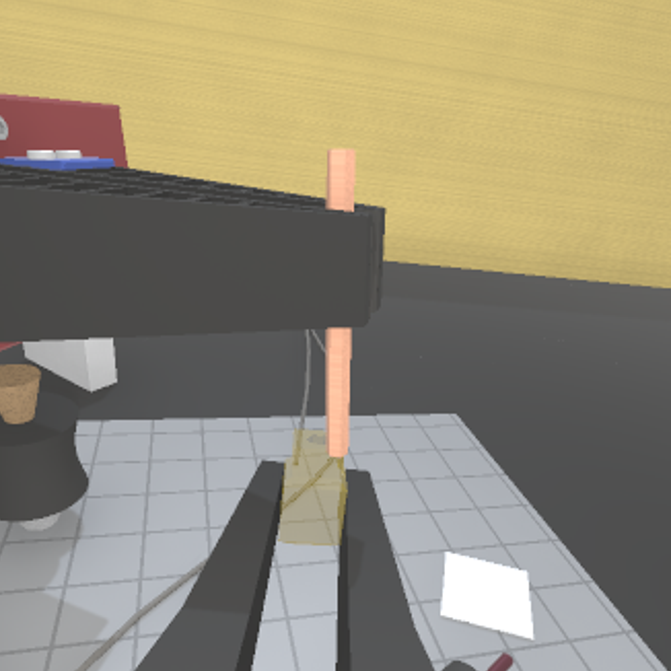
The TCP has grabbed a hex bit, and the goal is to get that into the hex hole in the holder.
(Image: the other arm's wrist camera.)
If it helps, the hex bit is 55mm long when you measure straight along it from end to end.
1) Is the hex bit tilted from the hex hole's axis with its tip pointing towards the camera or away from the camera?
Away

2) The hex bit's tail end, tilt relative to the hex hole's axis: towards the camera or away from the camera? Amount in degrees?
5° towards

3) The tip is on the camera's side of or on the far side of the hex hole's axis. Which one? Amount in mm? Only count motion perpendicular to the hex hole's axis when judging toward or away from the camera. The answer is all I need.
6.6 mm to the camera's side

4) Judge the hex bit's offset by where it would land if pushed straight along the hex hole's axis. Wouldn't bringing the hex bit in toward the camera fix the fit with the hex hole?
No

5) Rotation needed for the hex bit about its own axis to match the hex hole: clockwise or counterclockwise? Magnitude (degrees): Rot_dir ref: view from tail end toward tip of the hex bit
Unclear from this view: somewhere between 2° counterclockwise and 45° counterclockwise. A closer look or another angle would help.

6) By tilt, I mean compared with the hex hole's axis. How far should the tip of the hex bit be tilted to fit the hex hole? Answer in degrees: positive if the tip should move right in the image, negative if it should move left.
-5°

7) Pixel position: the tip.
(337, 453)

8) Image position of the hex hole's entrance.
(318, 439)

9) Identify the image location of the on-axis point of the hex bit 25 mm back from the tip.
(338, 335)

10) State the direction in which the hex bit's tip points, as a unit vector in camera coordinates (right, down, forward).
[-0.02, 0.89, 0.46]

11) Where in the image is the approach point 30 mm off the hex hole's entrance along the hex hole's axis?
(333, 299)

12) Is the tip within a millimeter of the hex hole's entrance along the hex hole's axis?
Yes

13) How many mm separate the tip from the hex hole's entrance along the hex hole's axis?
0.4 mm

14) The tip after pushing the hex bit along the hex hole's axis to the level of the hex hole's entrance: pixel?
(336, 454)

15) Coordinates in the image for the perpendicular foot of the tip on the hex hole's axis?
(318, 437)
